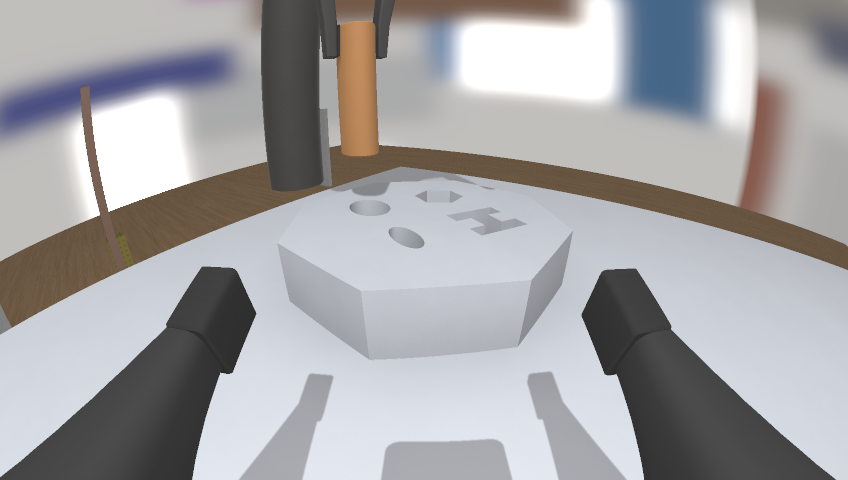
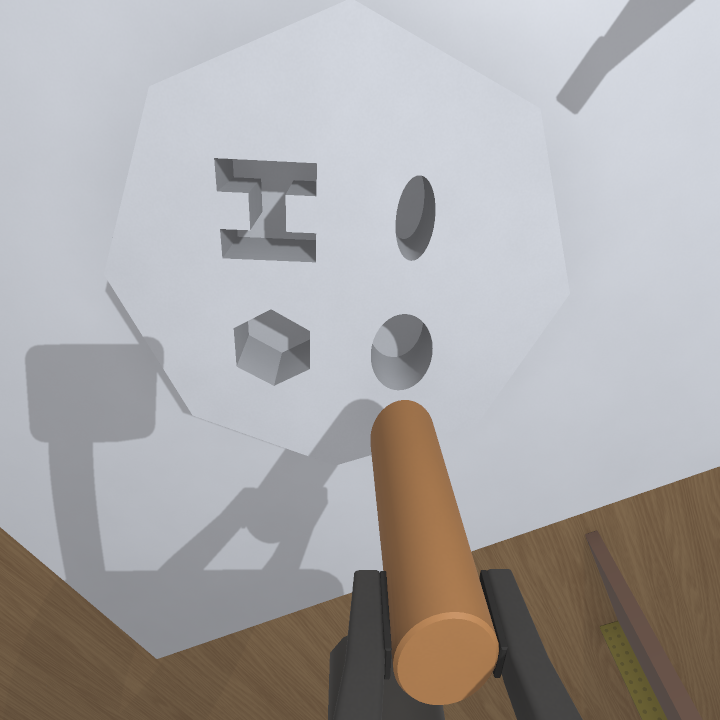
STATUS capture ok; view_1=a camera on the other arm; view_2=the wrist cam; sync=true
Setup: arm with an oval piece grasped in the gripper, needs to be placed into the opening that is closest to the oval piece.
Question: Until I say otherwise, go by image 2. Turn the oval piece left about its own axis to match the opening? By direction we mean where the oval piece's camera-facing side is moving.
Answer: no
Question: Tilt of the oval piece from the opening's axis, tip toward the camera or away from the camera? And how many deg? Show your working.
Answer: Tip at (402, 437)
50 mm back along its center line: (423, 545)
If it were straight, that would be at (419, 548)
The difference has a component of 1.4 px toward the camera
At about 2.56 px/mm, that's 1.4 / 2.56 = 0.5 mm
Its rear end leans asin(0.5 / 50) = 1° that way, so its tip points away from the camera
Answer: away, 1 degree
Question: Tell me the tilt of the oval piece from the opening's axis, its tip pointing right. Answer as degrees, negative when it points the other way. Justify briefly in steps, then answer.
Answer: Tip at (402, 437)
50 mm back along its center line: (423, 545)
If it were straight, that would be at (419, 548)
The difference has a component of 4.5 px right
At about 3.68 px/mm, that's 4.5 / 3.68 = 1.2 mm
Its rear end leans asin(1.2 / 50) = 1° that way, so its tip points left
Answer: -1
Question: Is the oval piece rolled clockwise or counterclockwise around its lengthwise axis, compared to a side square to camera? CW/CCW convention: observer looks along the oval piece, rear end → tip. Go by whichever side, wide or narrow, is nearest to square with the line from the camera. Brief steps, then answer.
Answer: Across its tip, its midline runs from (372, 437) to (431, 436)
Square to the camera, that would run from (373, 442) to (431, 431)
So it's rolled about 11° clockwise
Answer: clockwise
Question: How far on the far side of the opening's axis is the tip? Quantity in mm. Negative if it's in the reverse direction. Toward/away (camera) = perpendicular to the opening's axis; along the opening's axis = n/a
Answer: 16.3
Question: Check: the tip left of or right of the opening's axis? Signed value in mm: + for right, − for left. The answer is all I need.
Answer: -5.2
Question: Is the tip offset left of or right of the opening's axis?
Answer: left
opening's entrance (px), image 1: (369, 207)
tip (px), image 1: (360, 153)
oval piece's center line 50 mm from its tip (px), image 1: (356, 76)
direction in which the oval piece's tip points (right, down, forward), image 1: [0.01, 0.90, 0.43]
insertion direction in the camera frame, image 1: [0.00, 0.91, 0.41]
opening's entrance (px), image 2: (401, 353)
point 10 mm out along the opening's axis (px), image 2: (404, 365)
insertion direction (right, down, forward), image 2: [-0.02, -0.49, 0.87]
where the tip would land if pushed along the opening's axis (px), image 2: (394, 390)
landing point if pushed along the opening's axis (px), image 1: (362, 200)
